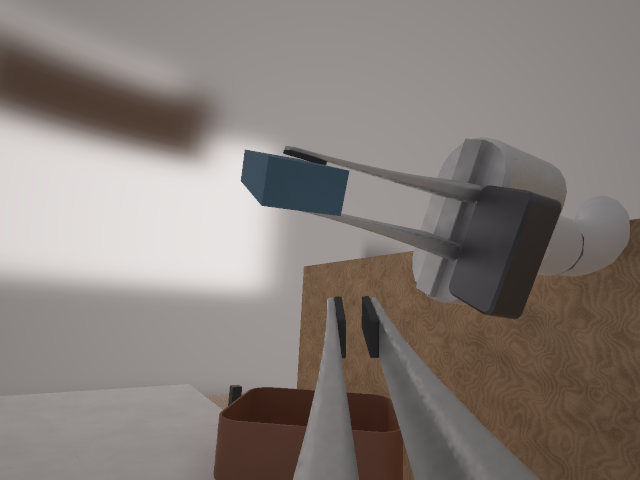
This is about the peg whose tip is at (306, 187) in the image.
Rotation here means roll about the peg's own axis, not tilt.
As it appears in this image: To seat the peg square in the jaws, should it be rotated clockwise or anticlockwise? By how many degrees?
clockwise, 6 degrees
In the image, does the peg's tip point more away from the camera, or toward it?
toward
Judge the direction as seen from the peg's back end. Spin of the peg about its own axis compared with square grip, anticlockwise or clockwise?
clockwise
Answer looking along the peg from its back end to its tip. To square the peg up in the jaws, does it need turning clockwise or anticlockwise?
anticlockwise
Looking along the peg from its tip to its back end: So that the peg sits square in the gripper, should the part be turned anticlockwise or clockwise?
clockwise
